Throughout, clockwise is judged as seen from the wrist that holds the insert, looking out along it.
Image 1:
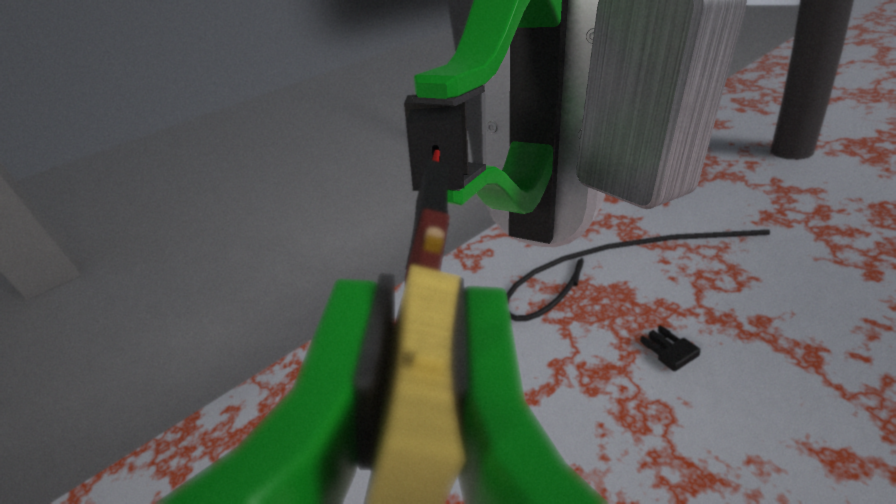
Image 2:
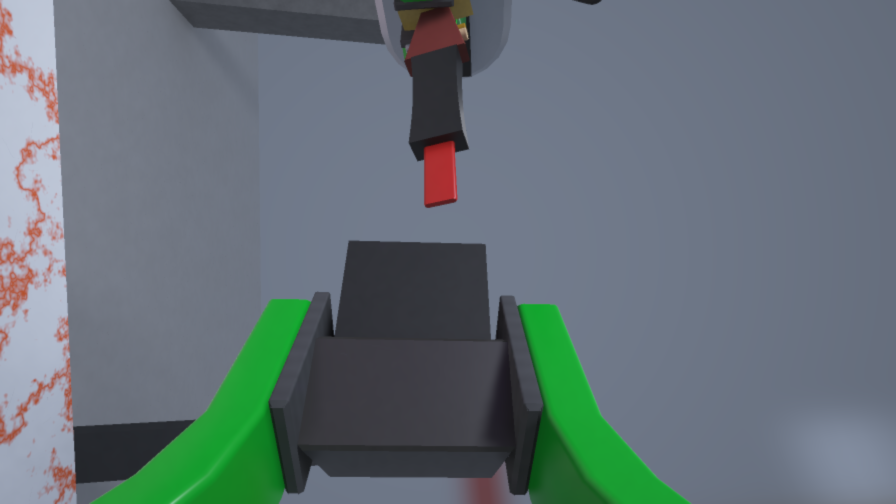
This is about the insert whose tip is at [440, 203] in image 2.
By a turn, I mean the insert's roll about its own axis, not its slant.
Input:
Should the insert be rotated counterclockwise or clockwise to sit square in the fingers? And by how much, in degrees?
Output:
12 deg counterclockwise
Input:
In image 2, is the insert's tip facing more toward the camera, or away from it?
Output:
Toward
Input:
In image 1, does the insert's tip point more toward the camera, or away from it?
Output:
Away
